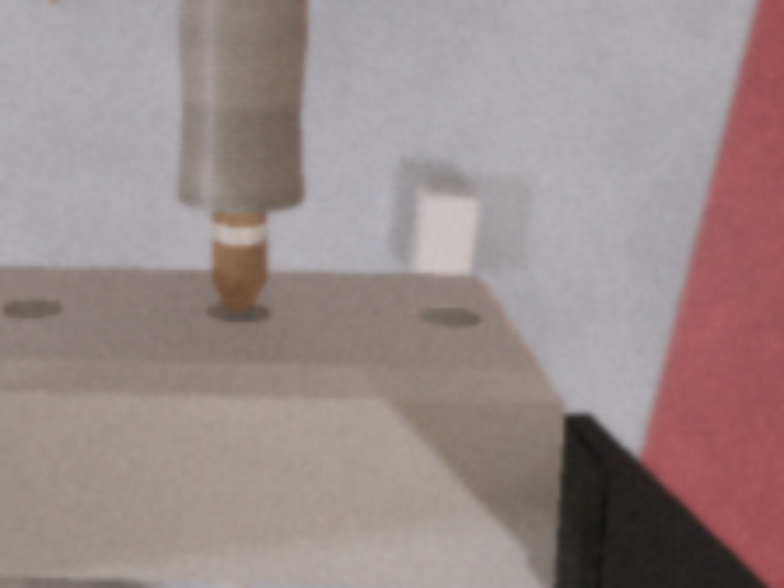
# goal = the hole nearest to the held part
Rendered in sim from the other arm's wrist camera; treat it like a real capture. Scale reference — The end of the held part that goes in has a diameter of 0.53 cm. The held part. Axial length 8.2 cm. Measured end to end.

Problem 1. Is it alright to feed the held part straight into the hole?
Yes. It's lined up and straight, so guide it straight in.
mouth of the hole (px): [240, 311]
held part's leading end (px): [238, 309]
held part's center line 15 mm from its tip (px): [240, 156]
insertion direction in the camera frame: [-0.01, 0.99, 0.16]
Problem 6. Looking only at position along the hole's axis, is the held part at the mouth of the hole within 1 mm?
yes
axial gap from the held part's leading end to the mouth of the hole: 0.2 mm
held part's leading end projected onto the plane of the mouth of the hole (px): [238, 311]
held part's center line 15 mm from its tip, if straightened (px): [240, 156]
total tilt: 0 degrees
